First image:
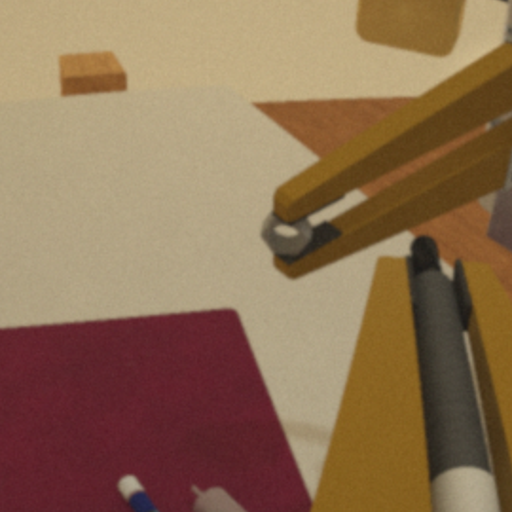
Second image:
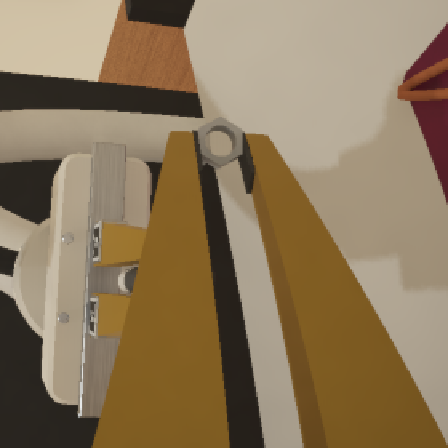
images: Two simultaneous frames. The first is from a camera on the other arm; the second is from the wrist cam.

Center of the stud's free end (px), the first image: (423, 246)
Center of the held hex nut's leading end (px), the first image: (284, 238)
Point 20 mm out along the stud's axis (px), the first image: (416, 207)
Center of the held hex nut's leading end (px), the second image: (217, 145)
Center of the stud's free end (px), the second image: (204, 277)
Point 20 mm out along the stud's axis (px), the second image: (240, 275)
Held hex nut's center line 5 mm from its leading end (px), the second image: (220, 140)
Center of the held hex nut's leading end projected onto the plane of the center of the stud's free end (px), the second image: (213, 148)
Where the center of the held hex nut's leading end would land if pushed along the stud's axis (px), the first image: (283, 244)
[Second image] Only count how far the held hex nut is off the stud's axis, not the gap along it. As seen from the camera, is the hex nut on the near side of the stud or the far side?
far
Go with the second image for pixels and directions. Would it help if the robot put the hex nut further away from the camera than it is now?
No
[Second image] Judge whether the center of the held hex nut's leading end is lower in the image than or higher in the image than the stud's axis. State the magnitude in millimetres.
Higher, 26.9 mm
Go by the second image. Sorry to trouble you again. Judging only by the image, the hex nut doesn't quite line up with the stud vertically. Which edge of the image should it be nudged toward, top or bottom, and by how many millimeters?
Bottom, 26.9 mm
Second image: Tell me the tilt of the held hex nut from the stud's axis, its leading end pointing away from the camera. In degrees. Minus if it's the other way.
12.1
